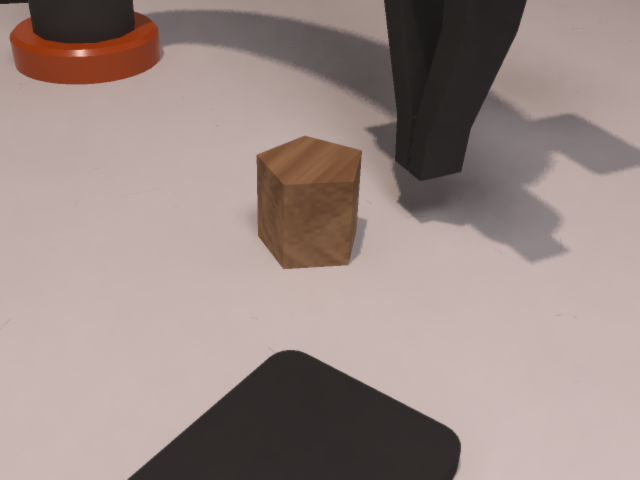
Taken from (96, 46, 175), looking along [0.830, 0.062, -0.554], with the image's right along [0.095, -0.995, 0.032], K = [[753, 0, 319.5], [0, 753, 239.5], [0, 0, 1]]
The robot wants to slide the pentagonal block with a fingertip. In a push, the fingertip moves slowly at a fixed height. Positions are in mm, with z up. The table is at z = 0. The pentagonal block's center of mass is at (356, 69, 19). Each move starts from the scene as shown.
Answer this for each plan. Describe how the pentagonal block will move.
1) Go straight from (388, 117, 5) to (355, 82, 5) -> It slides, and turns counterclockwise by about 20° (seen from above).
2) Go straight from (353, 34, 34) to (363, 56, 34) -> It slides, and turns counterclockwise by about 35° (seen from above).
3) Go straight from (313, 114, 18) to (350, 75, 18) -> It slides along with almost no turn.
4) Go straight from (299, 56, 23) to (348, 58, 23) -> It slides, and turns counterclockwise by about 20° (seen from above).
